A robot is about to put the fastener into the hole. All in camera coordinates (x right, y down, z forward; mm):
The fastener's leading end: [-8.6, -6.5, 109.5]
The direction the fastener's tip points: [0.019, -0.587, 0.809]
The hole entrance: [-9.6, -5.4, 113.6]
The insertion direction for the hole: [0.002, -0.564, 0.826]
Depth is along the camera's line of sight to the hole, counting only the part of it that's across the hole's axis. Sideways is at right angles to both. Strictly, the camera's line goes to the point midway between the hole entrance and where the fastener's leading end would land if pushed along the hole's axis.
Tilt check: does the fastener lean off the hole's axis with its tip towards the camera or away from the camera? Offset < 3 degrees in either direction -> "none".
none

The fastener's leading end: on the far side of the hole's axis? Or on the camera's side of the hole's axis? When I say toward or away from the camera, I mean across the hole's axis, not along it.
camera's side

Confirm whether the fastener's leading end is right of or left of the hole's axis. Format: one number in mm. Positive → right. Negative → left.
0.5

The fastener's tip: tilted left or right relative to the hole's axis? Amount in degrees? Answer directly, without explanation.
0.7 degrees right
